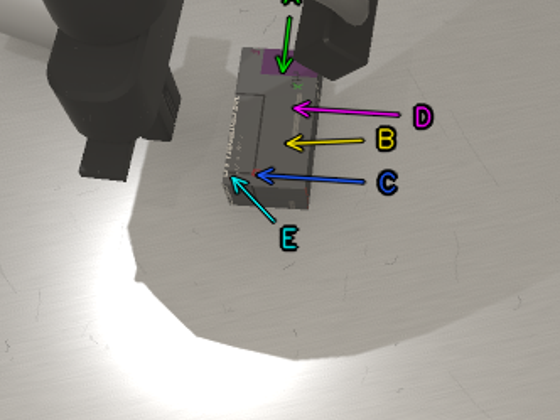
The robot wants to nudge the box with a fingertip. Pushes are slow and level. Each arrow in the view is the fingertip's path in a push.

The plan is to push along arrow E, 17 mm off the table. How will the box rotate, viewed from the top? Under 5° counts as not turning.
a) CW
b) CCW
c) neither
a
